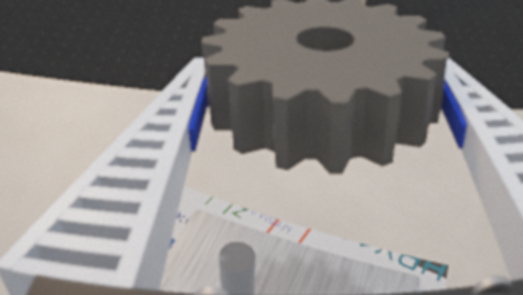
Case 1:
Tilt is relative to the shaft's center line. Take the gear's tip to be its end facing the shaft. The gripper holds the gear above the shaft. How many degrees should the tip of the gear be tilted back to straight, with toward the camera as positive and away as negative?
-10°

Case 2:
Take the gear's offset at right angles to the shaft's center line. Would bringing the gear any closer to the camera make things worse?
No

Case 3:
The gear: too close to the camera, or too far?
Too far

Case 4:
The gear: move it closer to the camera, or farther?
Closer

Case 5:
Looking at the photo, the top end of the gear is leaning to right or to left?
left

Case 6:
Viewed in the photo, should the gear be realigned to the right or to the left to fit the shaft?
Left

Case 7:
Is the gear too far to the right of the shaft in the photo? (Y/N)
Y

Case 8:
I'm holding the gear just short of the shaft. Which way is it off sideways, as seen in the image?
Right.
